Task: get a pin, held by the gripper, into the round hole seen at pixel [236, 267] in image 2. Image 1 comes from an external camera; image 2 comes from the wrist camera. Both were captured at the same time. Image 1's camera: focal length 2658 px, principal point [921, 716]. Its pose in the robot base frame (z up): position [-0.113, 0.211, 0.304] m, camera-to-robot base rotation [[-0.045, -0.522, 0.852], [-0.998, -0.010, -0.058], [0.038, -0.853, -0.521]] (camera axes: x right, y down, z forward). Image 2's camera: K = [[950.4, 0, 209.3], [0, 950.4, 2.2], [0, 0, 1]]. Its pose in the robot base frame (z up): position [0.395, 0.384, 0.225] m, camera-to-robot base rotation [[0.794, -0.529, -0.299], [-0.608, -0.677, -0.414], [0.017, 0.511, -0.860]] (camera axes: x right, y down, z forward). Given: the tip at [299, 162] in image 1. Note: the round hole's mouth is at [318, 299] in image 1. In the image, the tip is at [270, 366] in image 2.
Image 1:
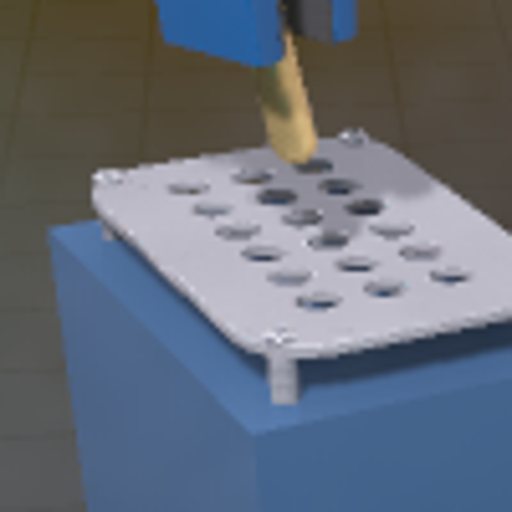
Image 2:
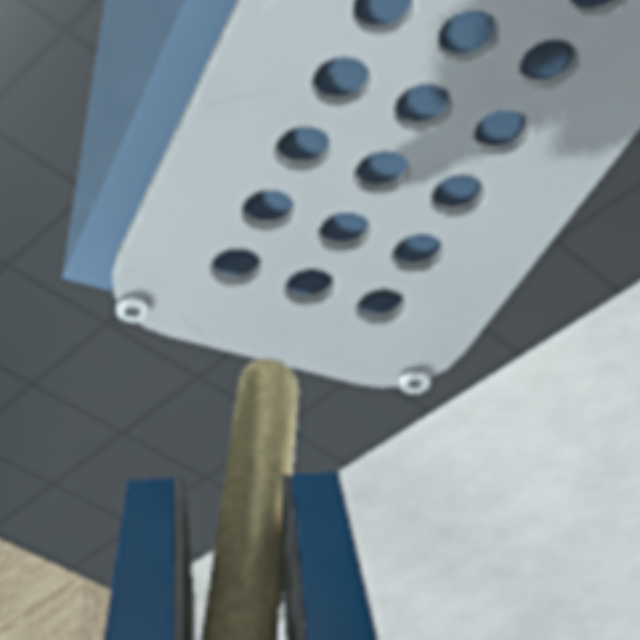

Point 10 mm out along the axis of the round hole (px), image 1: [314, 246]
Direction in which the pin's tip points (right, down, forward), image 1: [0.10, 0.79, 0.61]
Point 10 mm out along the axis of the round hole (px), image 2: [239, 318]
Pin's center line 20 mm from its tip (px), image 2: [254, 504]
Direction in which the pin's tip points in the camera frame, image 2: [0.15, -0.46, 0.87]
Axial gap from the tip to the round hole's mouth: 23 mm
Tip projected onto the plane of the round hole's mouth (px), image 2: [260, 240]
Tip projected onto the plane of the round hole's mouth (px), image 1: [310, 285]

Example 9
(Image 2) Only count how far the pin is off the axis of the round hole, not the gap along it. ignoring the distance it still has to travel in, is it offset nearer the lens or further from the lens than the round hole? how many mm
nearer the lens, 6 mm

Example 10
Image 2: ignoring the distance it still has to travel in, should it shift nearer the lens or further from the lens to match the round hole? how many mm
further from the lens, 6 mm

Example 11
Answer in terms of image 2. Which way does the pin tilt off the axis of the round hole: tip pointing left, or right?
Right

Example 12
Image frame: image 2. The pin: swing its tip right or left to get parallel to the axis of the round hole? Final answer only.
Left

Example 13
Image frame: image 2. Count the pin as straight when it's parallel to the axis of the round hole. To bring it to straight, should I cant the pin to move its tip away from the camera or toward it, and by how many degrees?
Tip toward the camera, 3°

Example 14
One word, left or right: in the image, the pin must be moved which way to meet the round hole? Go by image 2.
left

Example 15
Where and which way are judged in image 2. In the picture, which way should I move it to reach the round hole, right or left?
left

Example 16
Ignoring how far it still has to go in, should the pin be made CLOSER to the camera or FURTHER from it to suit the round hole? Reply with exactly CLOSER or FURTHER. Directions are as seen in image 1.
CLOSER

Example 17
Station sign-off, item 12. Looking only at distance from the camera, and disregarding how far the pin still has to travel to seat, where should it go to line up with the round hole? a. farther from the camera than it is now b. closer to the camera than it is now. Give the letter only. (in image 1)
b

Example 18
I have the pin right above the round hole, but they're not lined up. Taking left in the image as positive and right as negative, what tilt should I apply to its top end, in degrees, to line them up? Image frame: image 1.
-9°

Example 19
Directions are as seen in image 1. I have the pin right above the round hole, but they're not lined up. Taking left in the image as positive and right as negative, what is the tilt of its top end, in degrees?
9°
